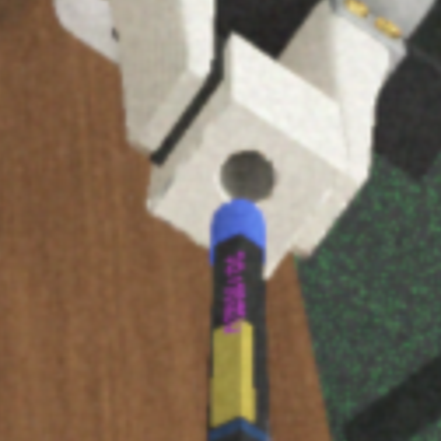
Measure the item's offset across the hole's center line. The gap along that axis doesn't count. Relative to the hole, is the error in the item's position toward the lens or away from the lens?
Away from the lens

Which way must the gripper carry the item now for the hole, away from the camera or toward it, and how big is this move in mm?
Toward the camera, 1.4 mm.

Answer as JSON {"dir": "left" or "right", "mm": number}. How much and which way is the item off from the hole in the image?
{"dir": "left", "mm": 1.3}

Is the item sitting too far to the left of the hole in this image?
Yes
